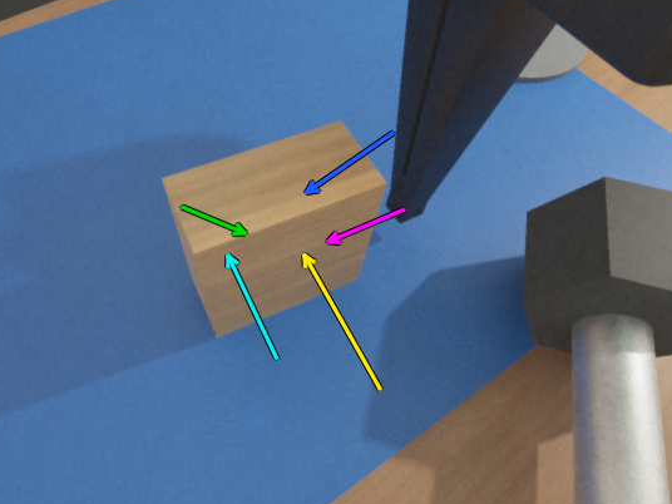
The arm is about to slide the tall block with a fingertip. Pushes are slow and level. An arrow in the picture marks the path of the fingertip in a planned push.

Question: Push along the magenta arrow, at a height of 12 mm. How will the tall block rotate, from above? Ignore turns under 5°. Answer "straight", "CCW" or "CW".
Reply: straight
